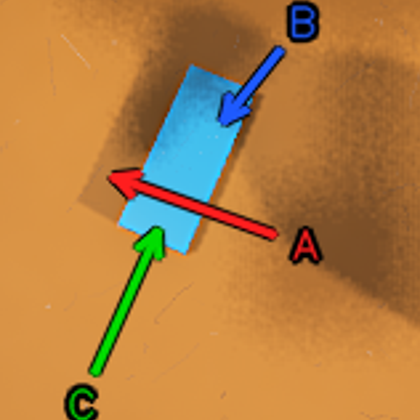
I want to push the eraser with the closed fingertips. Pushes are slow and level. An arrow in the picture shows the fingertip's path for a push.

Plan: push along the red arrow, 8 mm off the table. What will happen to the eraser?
It slides, and turns clockwise by about 60° (seen from above).
